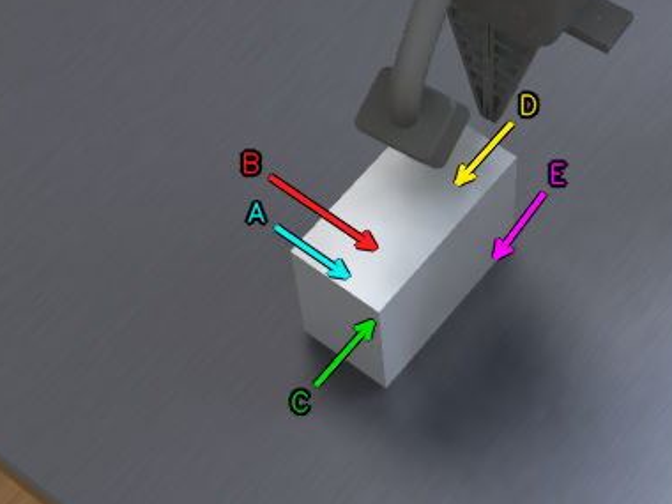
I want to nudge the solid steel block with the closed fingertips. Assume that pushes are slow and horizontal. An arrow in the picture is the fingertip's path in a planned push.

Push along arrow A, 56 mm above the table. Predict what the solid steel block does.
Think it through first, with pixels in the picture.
The push goes from [276, 227] to [346, 275].
In the picture, it goes mostly right.
The center of mass is at [407, 246]. Projected to the push's height, it's at [406, 228].
The push's line passes below the center of mass.
Pushing right, below the center of mass, turns it counterclockwise.
Answer: It slides, and turns counterclockwise by about 25° (seen from above).
